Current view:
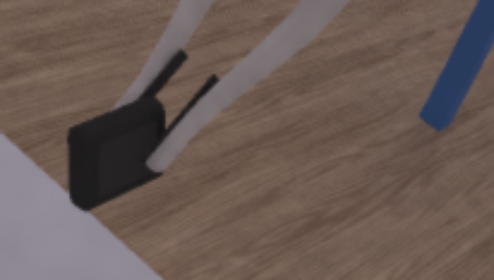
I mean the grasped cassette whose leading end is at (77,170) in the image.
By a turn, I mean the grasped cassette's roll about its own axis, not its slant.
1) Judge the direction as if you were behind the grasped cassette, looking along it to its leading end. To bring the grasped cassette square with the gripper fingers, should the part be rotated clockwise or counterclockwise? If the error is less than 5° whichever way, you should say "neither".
counterclockwise

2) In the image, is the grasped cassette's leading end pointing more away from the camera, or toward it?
toward

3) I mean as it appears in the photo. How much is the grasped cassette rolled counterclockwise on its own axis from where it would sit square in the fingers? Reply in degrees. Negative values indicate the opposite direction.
17

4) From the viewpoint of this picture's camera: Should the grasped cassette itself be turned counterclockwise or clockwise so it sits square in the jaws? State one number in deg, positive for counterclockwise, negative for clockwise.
-17

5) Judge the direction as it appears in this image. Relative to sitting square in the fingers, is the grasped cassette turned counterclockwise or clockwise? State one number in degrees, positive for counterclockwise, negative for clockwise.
17
